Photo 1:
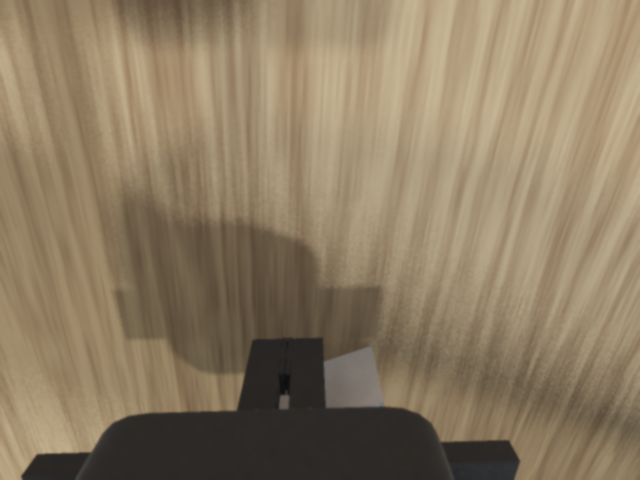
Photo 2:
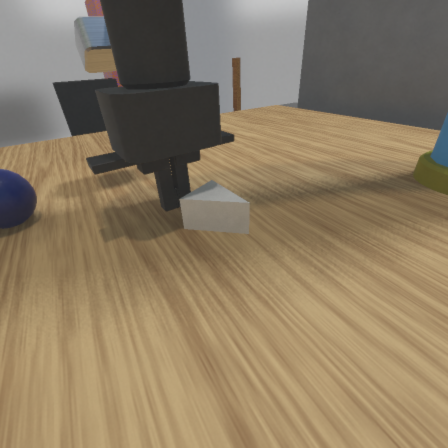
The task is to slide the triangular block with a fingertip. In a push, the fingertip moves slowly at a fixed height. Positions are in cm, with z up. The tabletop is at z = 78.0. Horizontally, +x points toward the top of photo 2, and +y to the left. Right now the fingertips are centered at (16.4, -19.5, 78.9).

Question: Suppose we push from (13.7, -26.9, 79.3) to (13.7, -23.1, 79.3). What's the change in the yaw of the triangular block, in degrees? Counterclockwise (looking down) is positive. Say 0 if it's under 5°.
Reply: -58
